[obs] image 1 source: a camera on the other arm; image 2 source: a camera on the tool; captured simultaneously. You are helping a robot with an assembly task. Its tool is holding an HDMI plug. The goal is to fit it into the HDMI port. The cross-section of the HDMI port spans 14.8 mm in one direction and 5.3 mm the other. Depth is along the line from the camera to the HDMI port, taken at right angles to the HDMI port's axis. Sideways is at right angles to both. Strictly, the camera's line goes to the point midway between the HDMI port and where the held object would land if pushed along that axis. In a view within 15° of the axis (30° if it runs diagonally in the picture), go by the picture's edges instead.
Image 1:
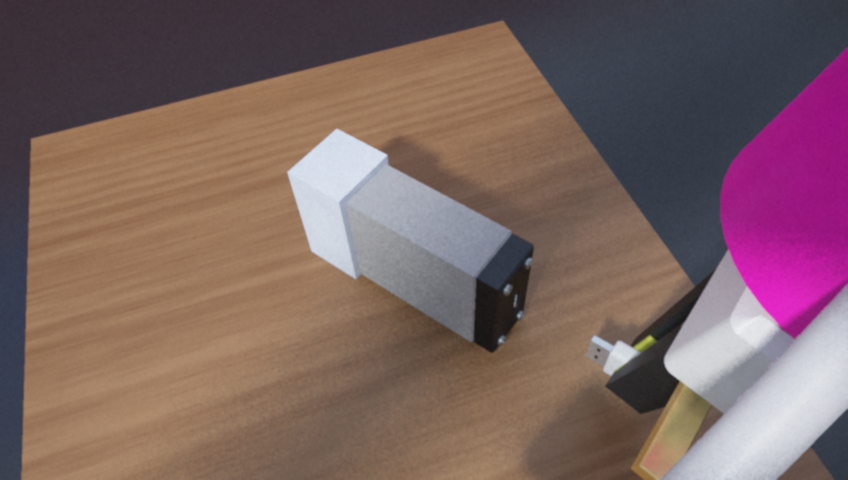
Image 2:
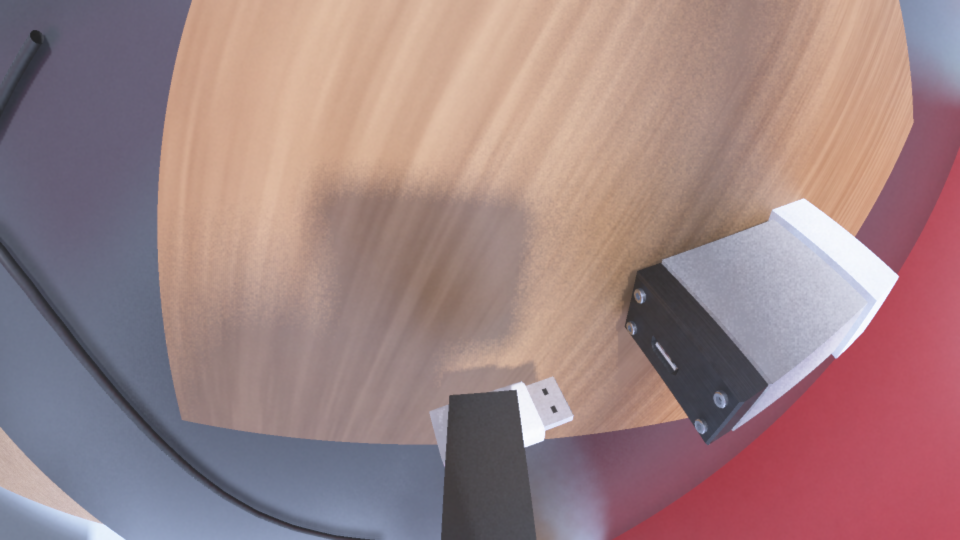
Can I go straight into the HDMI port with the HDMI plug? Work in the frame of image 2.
Yes. It's lined up and straight, so slide it straight in.
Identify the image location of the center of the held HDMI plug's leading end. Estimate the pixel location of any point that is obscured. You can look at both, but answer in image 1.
[590, 344]
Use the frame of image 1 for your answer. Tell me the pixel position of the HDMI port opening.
[517, 301]
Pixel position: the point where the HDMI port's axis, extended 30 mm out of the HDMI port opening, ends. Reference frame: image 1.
[579, 336]
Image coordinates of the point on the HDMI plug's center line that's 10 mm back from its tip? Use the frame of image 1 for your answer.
[612, 356]
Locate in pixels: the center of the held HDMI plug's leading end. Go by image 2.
[563, 399]
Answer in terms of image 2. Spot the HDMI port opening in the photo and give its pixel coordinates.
[663, 357]
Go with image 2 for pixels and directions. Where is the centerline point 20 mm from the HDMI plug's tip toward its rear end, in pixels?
[496, 422]
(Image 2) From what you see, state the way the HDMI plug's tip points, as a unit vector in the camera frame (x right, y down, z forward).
[0.95, -0.27, 0.14]
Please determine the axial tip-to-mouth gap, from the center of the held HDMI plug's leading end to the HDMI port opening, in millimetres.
35.4
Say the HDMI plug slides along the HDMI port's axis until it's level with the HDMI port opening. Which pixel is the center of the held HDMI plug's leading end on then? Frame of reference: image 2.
[663, 356]
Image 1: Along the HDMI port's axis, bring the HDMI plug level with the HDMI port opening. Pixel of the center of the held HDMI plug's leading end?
[516, 301]
